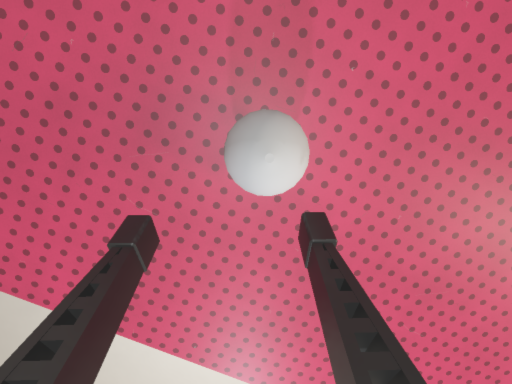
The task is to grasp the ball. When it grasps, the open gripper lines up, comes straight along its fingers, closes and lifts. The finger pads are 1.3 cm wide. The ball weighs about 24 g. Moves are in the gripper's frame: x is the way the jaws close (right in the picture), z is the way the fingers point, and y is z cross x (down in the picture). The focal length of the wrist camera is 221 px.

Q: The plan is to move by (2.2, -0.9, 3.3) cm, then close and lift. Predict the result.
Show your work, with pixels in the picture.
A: Open fingertips: (218, 169) and (332, 168)
Their height above the table: 2.3 cm
Way in: clear.
The fingers overlap it by 1.7 cm from their tips.
Width at the pads: 4.0 cm
Once gripped, the pads press on it about 15° from head-on.
Weight: about 24 g
Center of mass: (266, 154)
The pads can hold that.
Answer: It's held firmly, and lifts cleanly.
